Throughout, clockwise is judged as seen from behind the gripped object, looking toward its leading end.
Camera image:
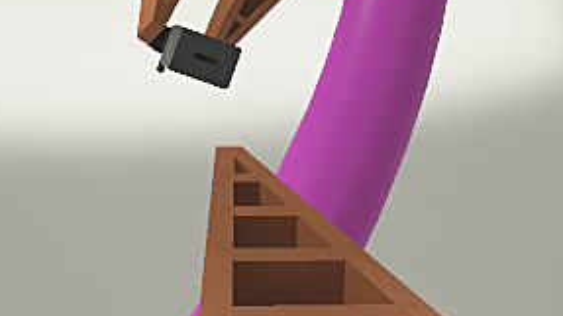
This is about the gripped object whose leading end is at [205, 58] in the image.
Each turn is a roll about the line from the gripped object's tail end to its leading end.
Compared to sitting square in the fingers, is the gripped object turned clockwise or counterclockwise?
clockwise

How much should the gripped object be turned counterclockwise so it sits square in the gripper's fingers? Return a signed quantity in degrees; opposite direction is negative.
15
